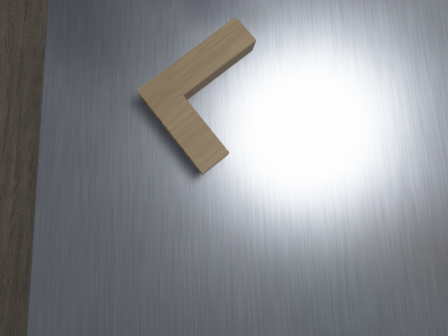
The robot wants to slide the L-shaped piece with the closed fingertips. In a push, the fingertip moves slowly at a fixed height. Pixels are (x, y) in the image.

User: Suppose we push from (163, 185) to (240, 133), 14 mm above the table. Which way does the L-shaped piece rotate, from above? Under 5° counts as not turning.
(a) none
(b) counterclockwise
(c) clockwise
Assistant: b

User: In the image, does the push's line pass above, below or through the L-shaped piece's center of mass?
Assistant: Below it

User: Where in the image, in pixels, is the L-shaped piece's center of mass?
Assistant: (195, 92)

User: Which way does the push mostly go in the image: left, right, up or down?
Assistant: right
